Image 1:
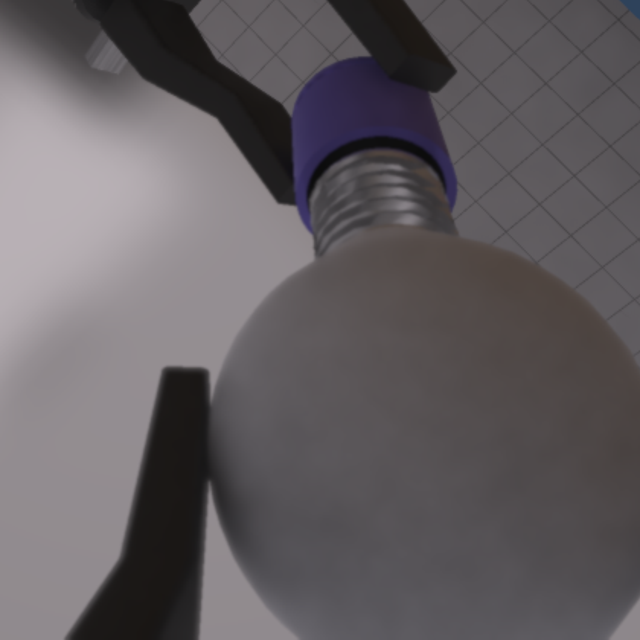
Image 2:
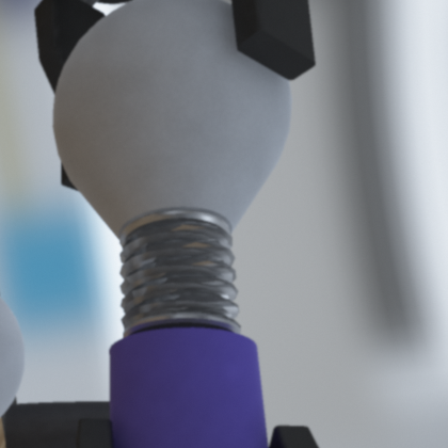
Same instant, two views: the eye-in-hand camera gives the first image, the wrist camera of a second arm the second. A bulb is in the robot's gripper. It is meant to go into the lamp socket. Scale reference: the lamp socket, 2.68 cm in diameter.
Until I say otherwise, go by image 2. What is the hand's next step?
It's lined up and straight, so guide it straight in.
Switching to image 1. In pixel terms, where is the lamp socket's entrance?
(375, 195)
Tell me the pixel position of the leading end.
(376, 202)
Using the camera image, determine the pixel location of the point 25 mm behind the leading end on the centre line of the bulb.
(392, 285)
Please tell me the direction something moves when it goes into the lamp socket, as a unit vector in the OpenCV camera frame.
[0.09, -0.55, 0.83]
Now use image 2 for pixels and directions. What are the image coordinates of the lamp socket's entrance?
(181, 351)
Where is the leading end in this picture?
(180, 340)
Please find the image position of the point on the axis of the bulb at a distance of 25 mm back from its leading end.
(174, 238)
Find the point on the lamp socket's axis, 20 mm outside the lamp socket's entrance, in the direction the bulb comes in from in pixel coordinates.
(176, 266)
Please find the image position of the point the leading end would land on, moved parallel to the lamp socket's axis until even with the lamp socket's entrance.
(181, 351)
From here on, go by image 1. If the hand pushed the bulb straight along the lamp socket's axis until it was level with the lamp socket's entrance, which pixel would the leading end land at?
(375, 195)
